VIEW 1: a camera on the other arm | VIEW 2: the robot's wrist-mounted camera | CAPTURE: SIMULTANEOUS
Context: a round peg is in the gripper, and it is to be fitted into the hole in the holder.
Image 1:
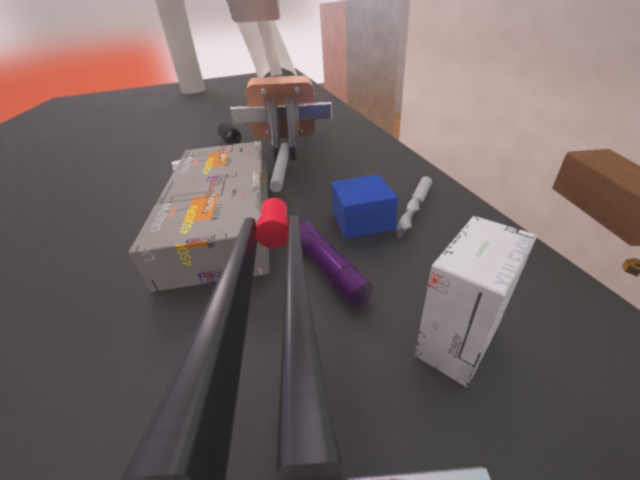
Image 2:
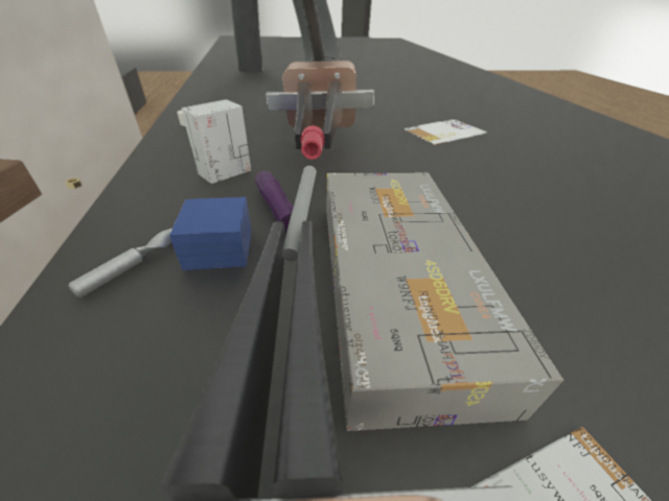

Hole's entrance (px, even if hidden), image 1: [274, 208]
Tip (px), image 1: [275, 186]
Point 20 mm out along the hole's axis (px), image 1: [275, 191]
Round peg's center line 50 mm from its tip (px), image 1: [282, 158]
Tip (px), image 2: [309, 171]
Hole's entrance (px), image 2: [311, 149]
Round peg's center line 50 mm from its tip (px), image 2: [298, 220]
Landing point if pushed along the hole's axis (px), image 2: [311, 152]
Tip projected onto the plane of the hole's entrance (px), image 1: [274, 211]

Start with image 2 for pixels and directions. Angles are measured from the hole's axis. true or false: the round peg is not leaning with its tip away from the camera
true

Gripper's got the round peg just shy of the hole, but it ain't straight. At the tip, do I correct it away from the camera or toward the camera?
Away

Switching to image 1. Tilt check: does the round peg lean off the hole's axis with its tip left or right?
Left

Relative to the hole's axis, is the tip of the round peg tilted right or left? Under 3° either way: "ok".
Left
